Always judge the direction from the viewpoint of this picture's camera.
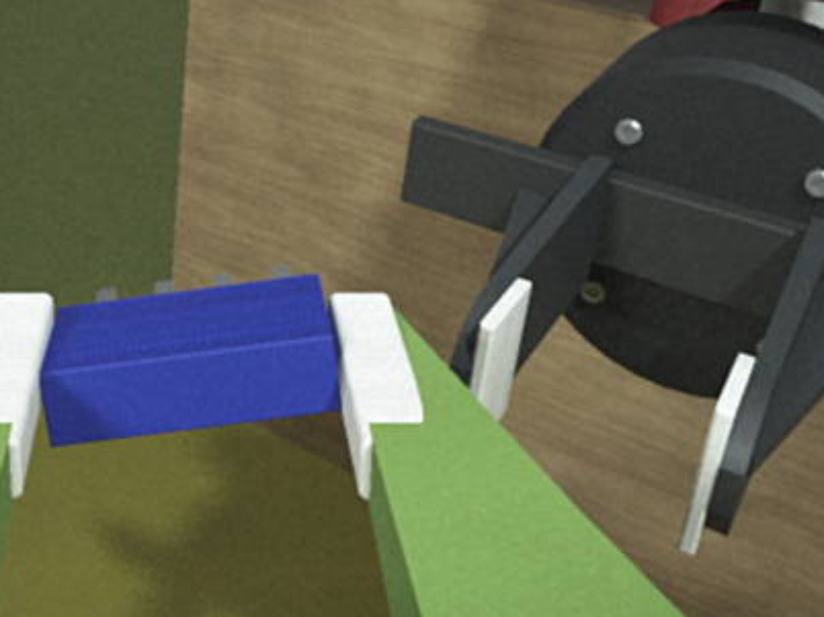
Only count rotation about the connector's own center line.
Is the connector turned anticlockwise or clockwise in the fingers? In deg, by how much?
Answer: Anticlockwise, 8 degrees
